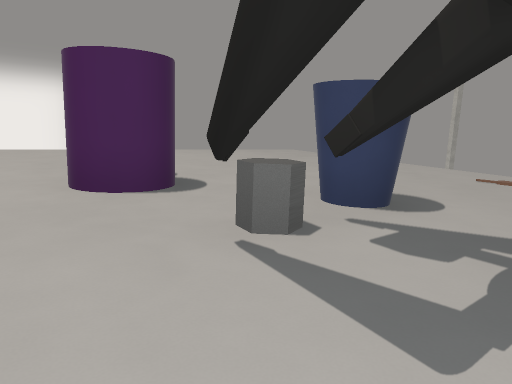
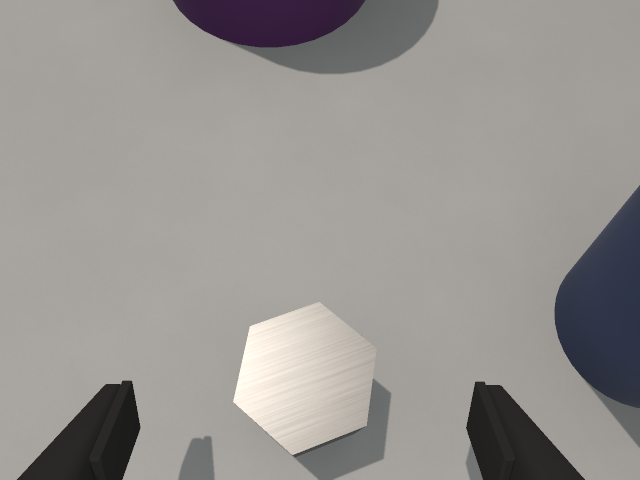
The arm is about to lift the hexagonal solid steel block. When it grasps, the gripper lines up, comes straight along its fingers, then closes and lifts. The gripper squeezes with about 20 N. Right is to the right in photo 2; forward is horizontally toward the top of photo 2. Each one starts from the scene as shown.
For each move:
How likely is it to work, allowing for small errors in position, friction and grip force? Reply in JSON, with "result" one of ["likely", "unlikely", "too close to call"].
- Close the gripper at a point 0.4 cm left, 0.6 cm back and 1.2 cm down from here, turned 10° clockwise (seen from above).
{"result": "unlikely"}
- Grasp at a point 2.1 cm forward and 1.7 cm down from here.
{"result": "likely"}
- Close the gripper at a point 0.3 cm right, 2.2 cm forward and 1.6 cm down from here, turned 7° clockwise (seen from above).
{"result": "likely"}
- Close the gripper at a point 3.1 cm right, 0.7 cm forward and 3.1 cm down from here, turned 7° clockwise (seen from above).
{"result": "unlikely"}
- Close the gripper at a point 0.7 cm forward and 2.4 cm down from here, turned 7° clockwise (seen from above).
{"result": "likely"}
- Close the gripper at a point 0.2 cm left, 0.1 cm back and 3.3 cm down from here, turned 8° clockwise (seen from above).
{"result": "likely"}
